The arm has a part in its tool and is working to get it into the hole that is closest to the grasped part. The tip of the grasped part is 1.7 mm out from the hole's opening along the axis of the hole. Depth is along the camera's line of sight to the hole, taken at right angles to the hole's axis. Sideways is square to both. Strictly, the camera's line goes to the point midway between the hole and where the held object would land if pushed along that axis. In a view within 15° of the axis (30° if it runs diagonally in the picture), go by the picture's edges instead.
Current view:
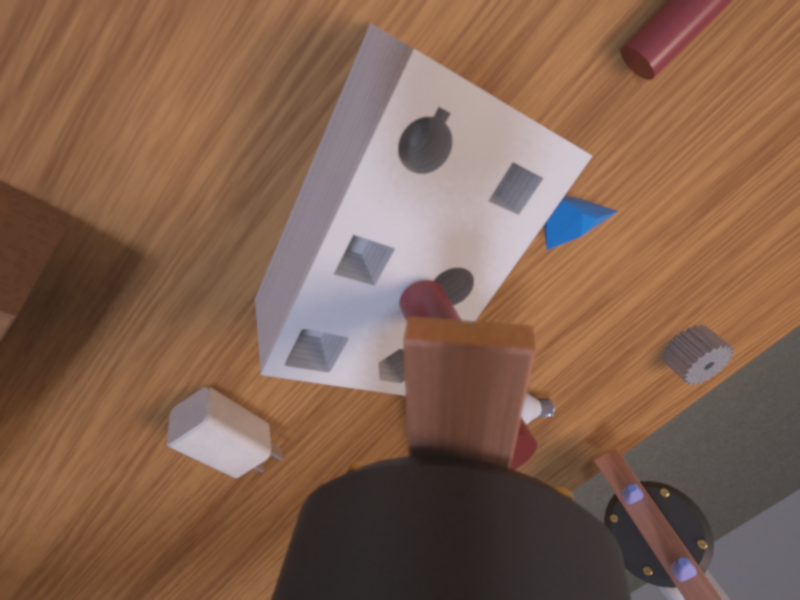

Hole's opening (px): (451, 287)
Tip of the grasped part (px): (421, 299)
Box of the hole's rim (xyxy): [429, 267, 474, 306]
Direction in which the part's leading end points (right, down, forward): [-0.28, -0.60, 0.75]
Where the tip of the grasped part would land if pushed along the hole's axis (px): (420, 296)
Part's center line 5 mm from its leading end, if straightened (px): (426, 308)
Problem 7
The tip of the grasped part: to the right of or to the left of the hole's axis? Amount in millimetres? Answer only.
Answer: Left, 11.2 mm
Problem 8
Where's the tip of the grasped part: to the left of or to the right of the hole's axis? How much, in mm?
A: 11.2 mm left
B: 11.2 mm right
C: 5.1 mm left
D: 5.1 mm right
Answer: A
